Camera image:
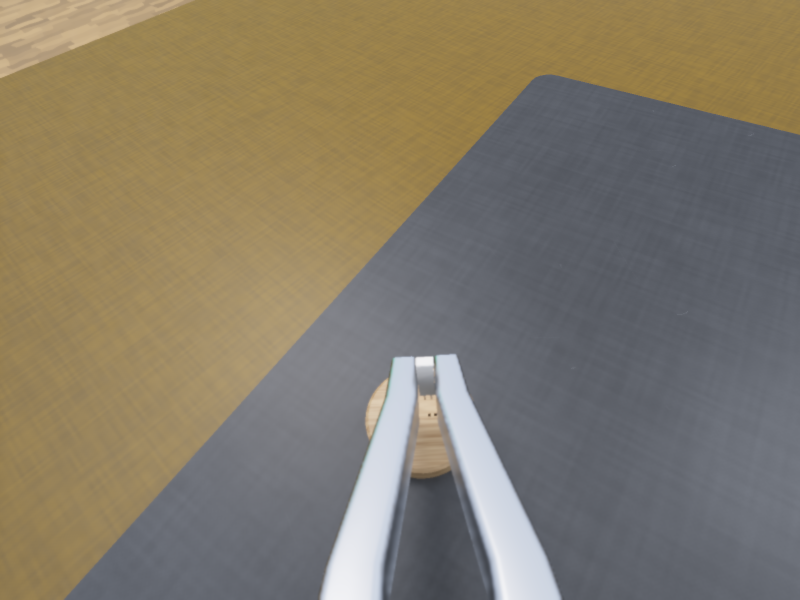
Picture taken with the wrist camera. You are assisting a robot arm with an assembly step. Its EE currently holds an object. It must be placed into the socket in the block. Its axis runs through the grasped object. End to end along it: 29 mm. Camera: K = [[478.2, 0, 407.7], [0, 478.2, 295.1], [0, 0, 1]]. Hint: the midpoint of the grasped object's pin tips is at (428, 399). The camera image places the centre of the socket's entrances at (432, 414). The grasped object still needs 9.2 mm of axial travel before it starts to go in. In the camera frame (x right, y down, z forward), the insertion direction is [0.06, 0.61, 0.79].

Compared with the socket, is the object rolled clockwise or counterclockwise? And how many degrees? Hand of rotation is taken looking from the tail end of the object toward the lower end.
Hard to tell from this view: probably between 14° clockwise and 17° counterclockwise. A closer look or another angle would help.
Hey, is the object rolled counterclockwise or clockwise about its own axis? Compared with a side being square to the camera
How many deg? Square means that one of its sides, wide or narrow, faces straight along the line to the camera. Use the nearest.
Hard to tell from this view: somewhere between 20° clockwise and 11° counterclockwise. A closer look or another angle would help.
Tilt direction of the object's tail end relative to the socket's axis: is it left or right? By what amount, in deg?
left, 1°
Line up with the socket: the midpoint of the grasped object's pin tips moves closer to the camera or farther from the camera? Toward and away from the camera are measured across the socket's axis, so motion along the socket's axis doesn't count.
closer
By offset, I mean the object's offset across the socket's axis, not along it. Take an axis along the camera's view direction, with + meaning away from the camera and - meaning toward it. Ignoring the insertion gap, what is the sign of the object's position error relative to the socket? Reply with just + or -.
+
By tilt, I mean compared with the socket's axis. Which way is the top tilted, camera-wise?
Away from the camera.
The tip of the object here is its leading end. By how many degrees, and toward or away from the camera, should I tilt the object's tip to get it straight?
2 degrees, away from the camera.
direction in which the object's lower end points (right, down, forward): [0.08, 0.63, 0.77]
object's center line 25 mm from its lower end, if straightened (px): (426, 368)
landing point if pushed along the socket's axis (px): (428, 408)
